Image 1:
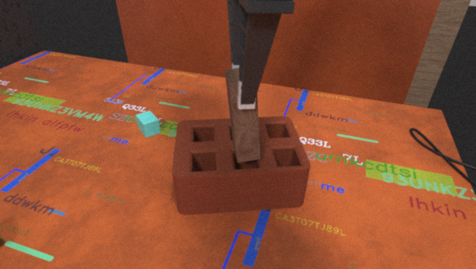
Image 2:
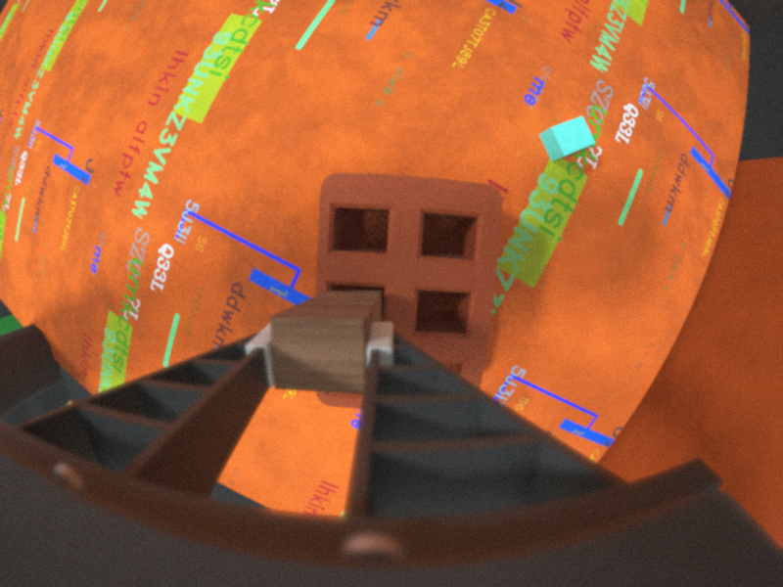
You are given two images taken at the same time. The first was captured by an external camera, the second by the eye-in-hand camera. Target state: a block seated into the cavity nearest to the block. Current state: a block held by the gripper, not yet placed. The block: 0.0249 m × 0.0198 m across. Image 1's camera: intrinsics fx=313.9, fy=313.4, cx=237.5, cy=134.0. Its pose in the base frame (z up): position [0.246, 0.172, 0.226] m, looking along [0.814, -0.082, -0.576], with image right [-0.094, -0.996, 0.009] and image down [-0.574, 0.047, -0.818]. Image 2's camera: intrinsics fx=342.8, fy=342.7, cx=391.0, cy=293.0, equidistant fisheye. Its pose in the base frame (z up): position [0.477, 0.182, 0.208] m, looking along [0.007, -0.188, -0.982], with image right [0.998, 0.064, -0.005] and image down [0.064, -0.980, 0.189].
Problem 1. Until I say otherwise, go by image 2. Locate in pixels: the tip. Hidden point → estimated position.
x=354, y=311
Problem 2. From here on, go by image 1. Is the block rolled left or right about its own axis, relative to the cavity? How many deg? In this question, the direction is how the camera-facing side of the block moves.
4 deg right
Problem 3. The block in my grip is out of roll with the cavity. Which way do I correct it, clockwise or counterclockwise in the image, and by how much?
Clockwise, by 4°.
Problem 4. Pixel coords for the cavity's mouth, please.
x=245, y=157
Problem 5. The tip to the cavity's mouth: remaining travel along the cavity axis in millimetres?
6.4 mm
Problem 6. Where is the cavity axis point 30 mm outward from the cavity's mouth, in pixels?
x=246, y=129
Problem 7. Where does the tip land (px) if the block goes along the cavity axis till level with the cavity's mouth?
x=246, y=157
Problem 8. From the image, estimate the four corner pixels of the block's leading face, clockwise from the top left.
x=233, y=145, x=253, y=142, x=259, y=159, x=238, y=162
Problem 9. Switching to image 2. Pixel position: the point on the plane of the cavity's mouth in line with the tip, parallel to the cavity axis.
x=355, y=308
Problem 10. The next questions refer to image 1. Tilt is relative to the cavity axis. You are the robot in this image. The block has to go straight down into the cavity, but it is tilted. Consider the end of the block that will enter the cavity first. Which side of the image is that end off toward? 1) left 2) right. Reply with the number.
2
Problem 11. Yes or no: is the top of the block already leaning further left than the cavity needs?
yes
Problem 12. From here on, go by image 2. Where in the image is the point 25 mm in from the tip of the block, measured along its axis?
x=346, y=321
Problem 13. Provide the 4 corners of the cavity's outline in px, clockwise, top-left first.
x=330, y=284, x=384, y=288, x=382, y=330, x=329, y=326
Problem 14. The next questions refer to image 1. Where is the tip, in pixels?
x=246, y=152
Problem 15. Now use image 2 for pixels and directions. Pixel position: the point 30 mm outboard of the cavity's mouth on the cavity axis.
x=348, y=325
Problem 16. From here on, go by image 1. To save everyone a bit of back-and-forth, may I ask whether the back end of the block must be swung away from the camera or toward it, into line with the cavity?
Away
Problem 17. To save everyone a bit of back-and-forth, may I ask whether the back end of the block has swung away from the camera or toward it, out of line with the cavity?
Toward
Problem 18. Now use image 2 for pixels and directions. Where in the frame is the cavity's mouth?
x=356, y=307
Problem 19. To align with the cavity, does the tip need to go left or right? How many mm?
0.2 mm right
